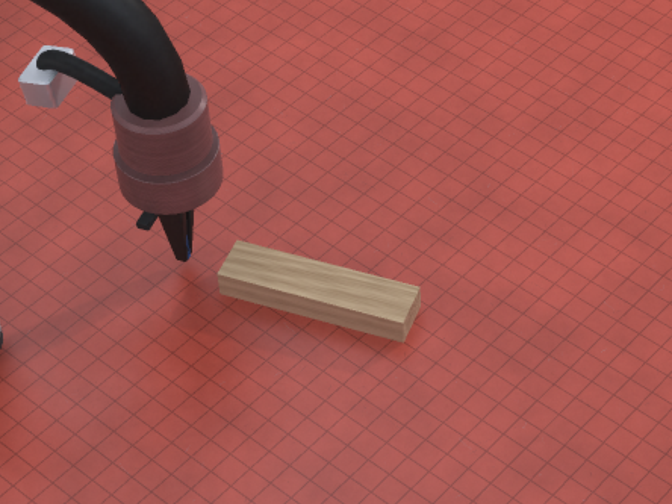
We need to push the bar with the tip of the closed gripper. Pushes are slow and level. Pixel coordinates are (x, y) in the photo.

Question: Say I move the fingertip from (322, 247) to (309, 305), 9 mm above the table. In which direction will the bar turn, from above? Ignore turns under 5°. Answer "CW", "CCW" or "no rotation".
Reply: CCW
